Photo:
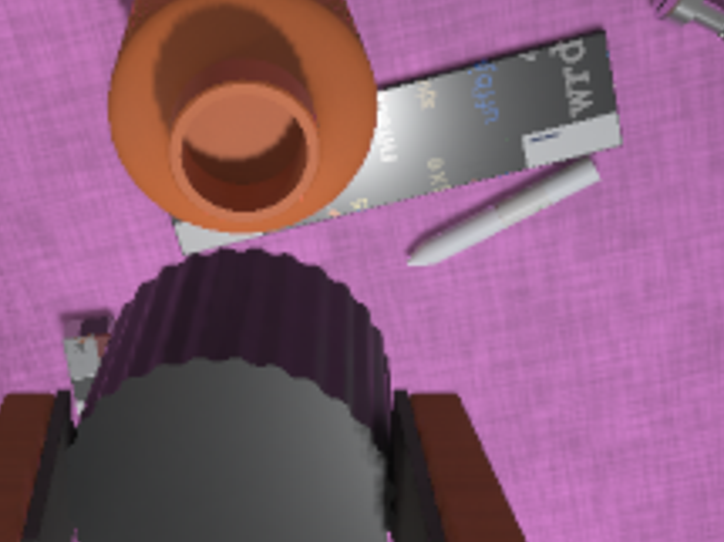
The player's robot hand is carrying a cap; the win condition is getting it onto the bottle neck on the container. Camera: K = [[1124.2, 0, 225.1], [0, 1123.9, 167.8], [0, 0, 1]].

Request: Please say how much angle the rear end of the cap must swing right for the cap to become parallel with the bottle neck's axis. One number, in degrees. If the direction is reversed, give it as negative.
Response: 6.1
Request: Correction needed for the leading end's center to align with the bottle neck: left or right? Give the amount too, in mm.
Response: 0.9 mm right
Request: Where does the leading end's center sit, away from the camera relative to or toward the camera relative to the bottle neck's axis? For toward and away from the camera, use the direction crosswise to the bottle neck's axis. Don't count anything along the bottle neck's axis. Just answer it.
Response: toward
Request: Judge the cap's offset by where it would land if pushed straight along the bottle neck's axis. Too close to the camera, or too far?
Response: Too close.
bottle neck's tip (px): [244, 154]
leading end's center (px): [247, 372]
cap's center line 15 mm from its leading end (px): [236, 439]
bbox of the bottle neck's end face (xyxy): [170, 84, 318, 221]
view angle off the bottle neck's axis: 22.2°
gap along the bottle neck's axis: 85.8 mm
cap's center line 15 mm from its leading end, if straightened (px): [249, 439]
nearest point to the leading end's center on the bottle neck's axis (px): [254, 388]
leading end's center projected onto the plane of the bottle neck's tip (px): [239, 143]
